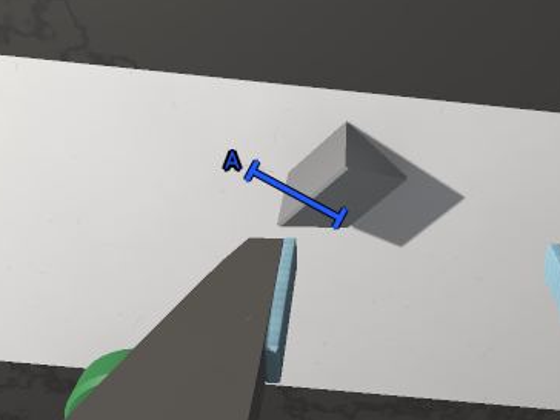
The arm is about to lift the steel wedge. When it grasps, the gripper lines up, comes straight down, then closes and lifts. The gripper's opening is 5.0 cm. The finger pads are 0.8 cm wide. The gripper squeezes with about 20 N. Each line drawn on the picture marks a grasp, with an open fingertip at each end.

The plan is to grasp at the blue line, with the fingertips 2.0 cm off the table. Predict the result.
It swings in the fingers, since they grip too far from its center of mass.
